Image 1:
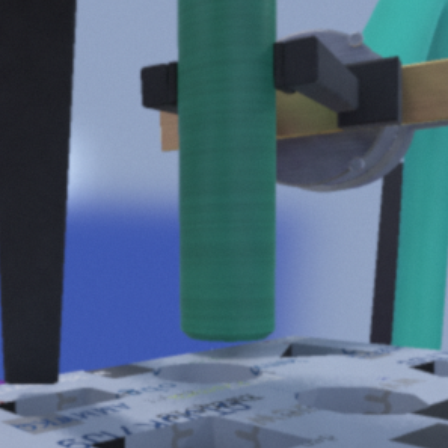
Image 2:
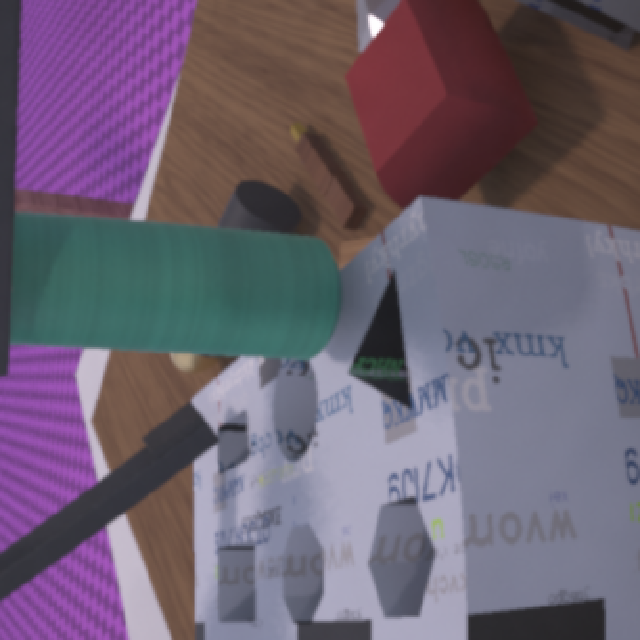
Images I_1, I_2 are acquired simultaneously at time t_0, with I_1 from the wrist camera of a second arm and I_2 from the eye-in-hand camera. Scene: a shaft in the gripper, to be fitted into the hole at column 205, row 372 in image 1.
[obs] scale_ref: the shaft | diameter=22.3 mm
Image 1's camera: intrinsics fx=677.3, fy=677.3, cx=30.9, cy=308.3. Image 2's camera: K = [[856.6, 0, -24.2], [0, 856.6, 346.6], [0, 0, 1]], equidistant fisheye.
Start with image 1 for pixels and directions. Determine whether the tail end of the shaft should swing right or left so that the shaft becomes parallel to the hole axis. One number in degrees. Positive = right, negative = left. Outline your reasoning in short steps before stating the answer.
Tip at [226, 337]
50 mm back along its center line: [226, 127]
If it were straight, that would be at [223, 127]
The difference has a component of 2.8 px right
At about 4.41 px/mm, that's 2.8 / 4.41 = 0.6 mm
Its tail end leans asin(0.6 / 50) = 1° that way, so its tip points left
So: -1

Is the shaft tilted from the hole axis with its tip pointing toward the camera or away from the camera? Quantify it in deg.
1° toward

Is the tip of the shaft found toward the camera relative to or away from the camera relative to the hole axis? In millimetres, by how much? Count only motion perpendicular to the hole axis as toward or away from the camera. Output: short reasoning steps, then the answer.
Image 1: tip at [226, 337], hole at [205, 372]
Image 2: tip at [318, 299], hole at [294, 405]
Let g be the gap along the axis, d the offset away from image 1's camera, and s the offset to the right in image 1
s ≈ 4.7 mm
In image 1 it looks 8.6 mm out along the axis: 0.98 g + 0.19 d = 8.6
In image 2 it looks -19.4 mm across the axis (down is positive): -0.84 d + 0.55 s = -19.4
Solving: g = 3.7 mm, d = 26.2 mm
So: 26.2 mm away

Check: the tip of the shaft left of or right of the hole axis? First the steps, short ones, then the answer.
Tip at [226, 337], hole at [205, 372]
Gap along the axis ≈ 3.6 mm
Pushed straight in, it lands at [227, 351]
Its miss has a component of 21.4 px right
Scale that way ≈ 4.59 px/mm
Offset = 21.4 / 4.59 = 4.7 mm
So: Right

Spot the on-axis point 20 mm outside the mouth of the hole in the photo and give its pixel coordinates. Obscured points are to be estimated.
[204, 276]

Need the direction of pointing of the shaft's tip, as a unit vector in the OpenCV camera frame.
[0.03, 1.00, 0.08]

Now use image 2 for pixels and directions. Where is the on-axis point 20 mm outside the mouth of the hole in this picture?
[201, 403]

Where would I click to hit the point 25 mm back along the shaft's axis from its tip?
[190, 289]

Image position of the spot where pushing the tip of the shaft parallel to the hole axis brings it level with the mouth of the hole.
[336, 300]

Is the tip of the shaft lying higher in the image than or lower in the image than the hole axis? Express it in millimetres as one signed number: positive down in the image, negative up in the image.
-20.5

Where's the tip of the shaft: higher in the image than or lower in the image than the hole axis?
Higher
